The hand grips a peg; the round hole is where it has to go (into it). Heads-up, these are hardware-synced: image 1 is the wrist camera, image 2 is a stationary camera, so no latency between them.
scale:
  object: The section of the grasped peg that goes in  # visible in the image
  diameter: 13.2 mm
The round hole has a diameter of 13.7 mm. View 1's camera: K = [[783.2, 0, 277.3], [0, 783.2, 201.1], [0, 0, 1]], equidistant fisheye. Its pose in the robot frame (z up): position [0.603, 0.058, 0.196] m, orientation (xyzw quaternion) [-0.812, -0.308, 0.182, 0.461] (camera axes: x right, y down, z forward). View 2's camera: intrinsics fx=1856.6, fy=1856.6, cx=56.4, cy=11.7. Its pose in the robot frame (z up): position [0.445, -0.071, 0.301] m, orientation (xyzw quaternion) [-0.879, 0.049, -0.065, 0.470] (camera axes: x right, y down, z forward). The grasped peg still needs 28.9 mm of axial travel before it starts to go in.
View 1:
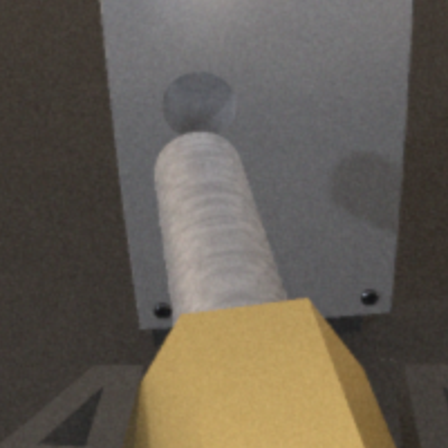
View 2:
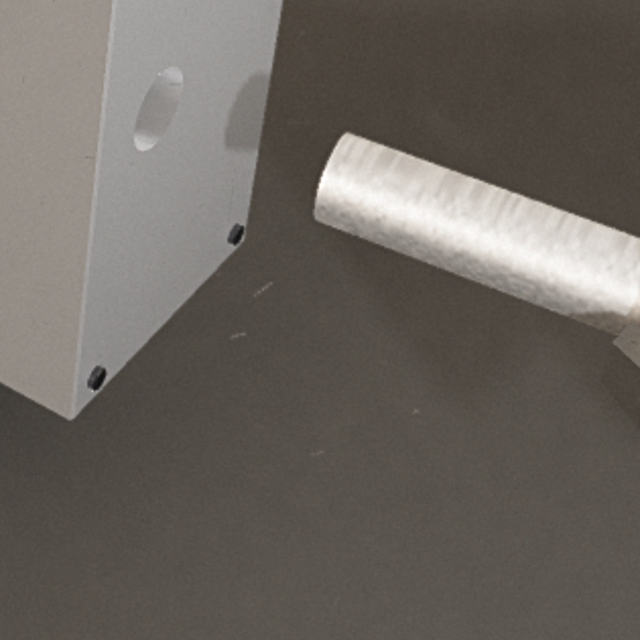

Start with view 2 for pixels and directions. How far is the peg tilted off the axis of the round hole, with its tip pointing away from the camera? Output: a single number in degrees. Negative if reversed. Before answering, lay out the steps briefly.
Tip at x=332, y=176
30 mm back along its center line: x=538, y=253
If it were straight, that would be at x=531, y=265
The difference has a component of 3.2 px away from the camera
At about 1.32 px/mm, that's 3.2 / 1.32 = 2.4 mm
Its tail end leans asin(2.4 / 30) = 5° that way, so its tip points toward the camera
=> -5
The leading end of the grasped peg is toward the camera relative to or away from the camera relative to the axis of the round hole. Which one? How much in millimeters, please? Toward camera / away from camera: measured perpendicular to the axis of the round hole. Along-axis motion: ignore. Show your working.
View 2: tip at x=332, y=176, round hole at x=158, y=108
View 1: tip at x=198, y=171, round hole at x=199, y=106
Let g be the gap along the axis, d the offset away from view 2's camera, and s the offset downward in view 2
s ≈ -1.3 mm
In view 2 it looks 26.3 mm out along the axis: 0.93 g + 0.37 d = 26.3
In view 1 it looks -0.3 mm across the axis (right is positive): 0.8 d - 0.59 s = -0.3
Solving: g = 28.8 mm, d = -1.3 mm
=> Toward, 1.3 mm
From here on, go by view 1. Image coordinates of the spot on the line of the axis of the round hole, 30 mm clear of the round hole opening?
x=200, y=185
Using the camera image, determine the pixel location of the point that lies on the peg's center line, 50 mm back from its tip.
x=255, y=411
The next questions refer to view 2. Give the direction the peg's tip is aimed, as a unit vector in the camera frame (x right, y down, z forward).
[-0.88, -0.31, 0.36]
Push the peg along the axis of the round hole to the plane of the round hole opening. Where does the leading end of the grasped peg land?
x=159, y=99
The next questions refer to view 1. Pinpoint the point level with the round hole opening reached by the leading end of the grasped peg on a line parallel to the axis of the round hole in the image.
x=197, y=97
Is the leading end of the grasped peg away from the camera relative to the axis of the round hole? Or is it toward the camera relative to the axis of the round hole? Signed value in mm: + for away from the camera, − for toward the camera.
-1.8
